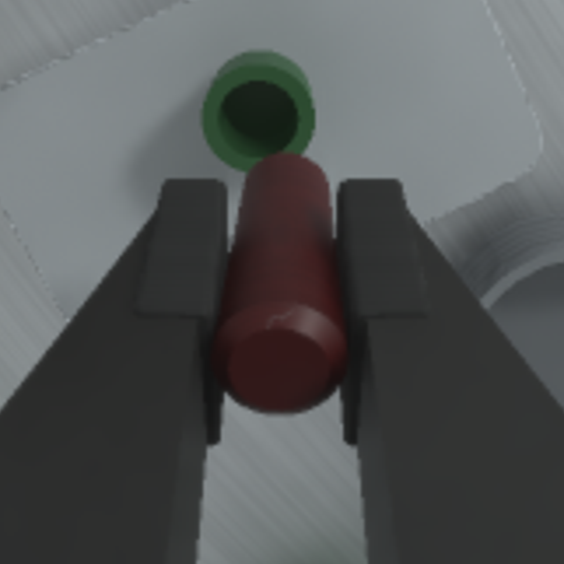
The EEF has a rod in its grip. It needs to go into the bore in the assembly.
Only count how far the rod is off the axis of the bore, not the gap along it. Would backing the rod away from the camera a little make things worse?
Yes
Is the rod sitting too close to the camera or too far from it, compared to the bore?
Too far
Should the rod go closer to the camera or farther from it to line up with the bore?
Closer
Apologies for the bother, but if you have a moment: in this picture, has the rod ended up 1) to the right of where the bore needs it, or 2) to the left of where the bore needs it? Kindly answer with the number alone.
1
